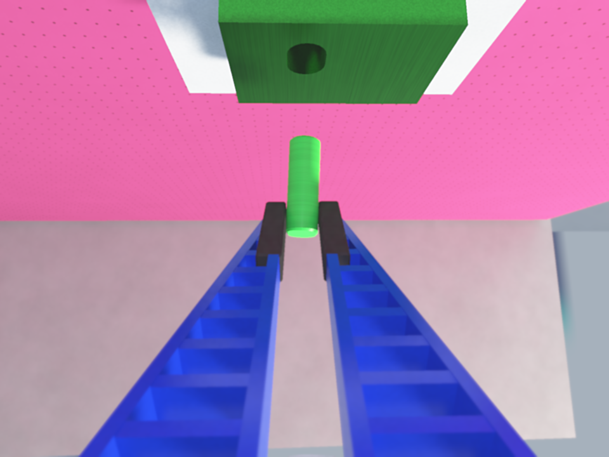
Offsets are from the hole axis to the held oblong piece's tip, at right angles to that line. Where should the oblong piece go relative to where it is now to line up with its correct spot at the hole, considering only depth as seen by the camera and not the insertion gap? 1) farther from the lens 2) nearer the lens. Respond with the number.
2
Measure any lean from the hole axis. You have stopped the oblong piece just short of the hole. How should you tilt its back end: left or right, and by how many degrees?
Right, 3°
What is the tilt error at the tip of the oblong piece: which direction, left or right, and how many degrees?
Right, 3°
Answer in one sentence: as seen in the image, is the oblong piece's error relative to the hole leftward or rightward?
Its error is leftward.
